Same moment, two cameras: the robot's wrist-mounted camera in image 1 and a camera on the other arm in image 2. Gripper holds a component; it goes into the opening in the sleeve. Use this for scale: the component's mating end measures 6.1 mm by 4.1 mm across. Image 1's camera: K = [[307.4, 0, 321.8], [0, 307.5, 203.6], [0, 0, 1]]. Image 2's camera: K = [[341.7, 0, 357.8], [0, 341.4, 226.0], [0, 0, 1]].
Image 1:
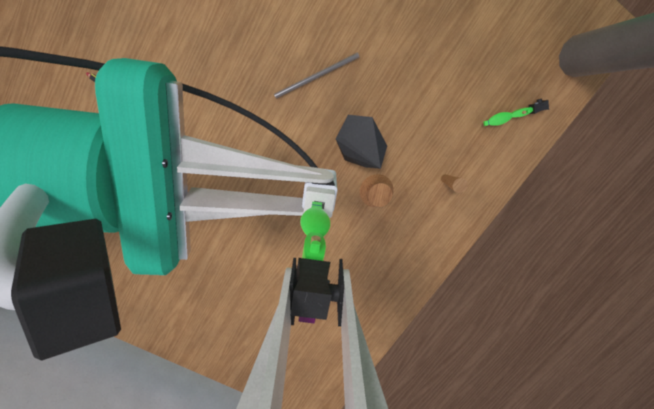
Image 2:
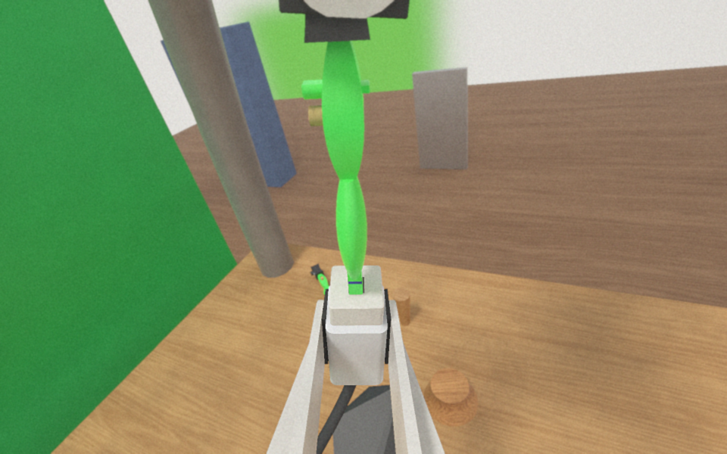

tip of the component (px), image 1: (316, 204)
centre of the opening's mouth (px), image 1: (319, 204)
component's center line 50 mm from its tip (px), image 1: (314, 247)
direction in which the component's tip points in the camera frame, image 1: [0.01, -0.40, 0.92]
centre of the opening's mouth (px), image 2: (356, 284)
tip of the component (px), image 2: (355, 287)
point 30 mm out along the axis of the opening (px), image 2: (356, 204)
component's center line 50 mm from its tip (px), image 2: (345, 131)
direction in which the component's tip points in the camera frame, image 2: [0.04, 0.80, 0.59]
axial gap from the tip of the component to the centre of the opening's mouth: 0.5 mm
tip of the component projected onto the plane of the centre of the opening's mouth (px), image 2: (355, 288)
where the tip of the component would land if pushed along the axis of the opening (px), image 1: (316, 204)
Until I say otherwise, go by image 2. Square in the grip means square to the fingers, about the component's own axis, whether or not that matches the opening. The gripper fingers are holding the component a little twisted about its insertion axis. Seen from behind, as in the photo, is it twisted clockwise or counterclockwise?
Clockwise
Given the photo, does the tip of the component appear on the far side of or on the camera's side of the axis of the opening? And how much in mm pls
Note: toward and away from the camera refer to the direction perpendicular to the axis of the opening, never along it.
camera's side, 1.6 mm
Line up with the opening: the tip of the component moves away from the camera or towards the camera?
away
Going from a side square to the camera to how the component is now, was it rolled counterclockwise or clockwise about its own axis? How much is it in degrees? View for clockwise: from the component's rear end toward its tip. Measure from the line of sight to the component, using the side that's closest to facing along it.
clockwise, 3 degrees
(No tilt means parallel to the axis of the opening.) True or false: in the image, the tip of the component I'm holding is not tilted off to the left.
True
